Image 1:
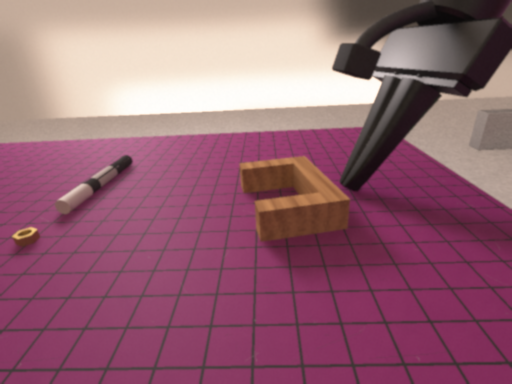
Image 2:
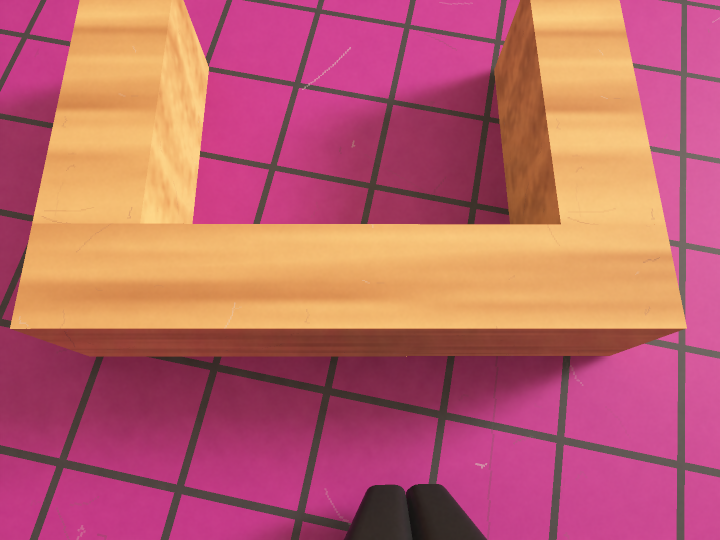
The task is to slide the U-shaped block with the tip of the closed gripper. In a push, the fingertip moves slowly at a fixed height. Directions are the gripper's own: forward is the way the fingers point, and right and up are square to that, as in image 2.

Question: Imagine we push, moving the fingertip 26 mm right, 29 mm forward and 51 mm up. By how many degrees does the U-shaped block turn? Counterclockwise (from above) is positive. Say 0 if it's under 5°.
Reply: 23

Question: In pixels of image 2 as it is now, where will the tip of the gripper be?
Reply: (506, 239)

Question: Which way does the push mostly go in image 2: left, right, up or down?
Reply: up
